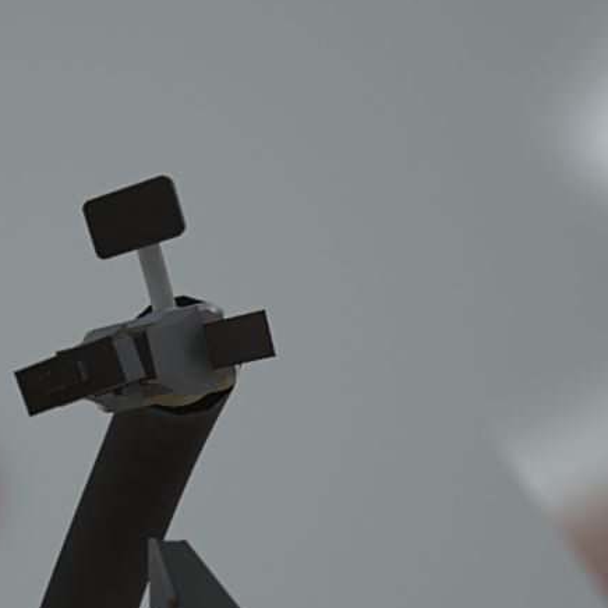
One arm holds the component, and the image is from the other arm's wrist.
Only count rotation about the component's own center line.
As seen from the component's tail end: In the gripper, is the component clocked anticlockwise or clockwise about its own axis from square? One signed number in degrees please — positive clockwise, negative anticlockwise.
7.5
